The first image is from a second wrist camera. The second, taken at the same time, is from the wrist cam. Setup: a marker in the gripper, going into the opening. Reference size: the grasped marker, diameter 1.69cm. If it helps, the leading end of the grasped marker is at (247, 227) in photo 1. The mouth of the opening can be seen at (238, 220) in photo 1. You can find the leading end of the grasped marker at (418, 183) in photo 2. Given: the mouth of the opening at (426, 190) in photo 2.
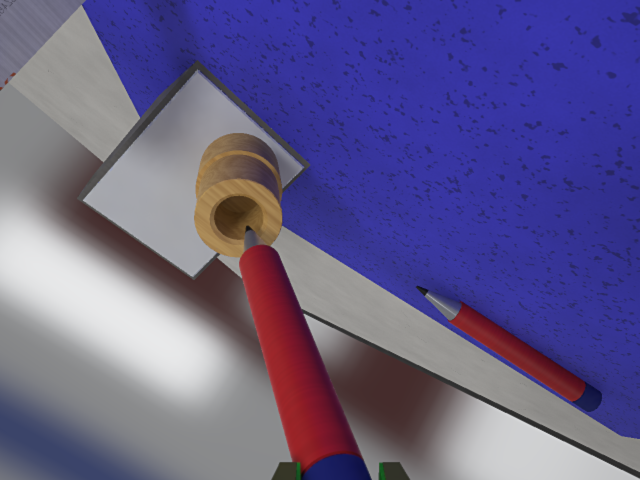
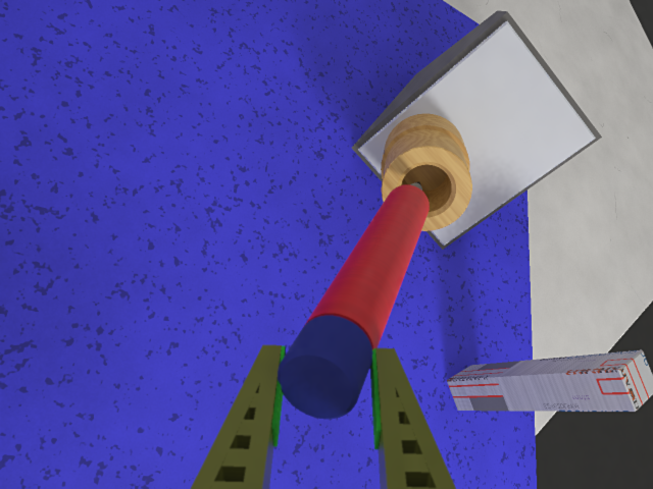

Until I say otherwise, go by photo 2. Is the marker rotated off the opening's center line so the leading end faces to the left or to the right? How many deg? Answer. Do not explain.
Right, 8 degrees
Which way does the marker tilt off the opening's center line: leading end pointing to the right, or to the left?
Right
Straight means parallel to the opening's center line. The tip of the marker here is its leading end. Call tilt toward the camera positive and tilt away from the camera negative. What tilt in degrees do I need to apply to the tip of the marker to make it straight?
+3°
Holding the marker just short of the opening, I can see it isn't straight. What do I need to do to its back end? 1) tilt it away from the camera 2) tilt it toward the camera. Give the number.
1
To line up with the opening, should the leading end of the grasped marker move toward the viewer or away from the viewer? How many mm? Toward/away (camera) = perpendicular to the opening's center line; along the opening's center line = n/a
Away, 3.7 mm
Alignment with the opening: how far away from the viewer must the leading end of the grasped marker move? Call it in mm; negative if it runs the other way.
3.7
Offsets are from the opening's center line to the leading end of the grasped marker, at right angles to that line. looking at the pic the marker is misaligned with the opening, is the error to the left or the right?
to the left
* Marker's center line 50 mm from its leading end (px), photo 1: (268, 288)
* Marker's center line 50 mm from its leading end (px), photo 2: (399, 221)
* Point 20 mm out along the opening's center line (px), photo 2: (427, 205)
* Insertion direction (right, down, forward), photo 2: [0.15, -0.42, 0.90]
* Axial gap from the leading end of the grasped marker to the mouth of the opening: 1.2 mm
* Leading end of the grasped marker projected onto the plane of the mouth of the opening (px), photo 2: (418, 182)
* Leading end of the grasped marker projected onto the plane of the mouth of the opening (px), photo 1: (247, 225)
